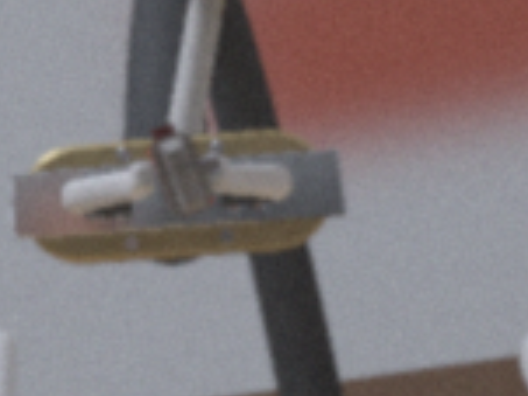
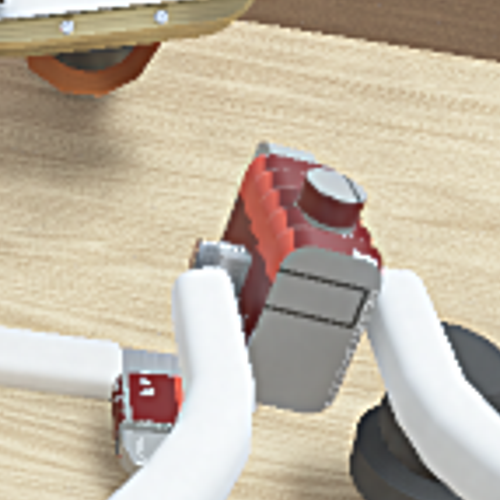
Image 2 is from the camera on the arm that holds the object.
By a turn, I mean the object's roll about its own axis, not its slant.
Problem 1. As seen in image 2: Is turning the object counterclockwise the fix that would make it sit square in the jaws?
yes

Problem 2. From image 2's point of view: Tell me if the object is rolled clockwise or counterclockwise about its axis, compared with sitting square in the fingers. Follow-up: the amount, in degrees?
clockwise, 15 degrees

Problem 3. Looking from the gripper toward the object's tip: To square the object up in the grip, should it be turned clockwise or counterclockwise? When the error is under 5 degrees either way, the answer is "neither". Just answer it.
counterclockwise
